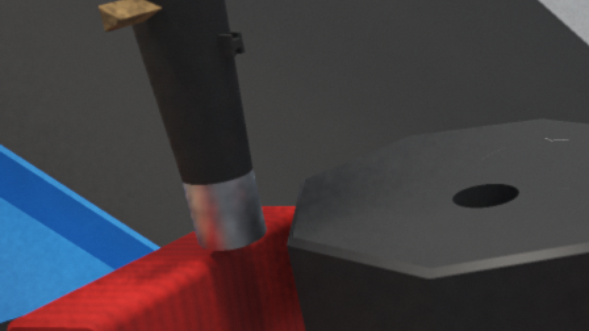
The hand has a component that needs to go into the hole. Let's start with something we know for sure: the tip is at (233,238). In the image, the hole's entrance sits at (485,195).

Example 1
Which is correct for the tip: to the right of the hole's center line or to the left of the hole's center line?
Left

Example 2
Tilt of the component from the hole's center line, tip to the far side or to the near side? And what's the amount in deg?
0°
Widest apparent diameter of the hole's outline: 67 px
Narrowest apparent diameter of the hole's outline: 23 px
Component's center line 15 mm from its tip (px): (201,104)
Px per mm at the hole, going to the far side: 3.2
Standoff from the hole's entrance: 0.2 mm
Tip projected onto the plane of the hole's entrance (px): (233,239)
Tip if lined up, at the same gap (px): (485,194)
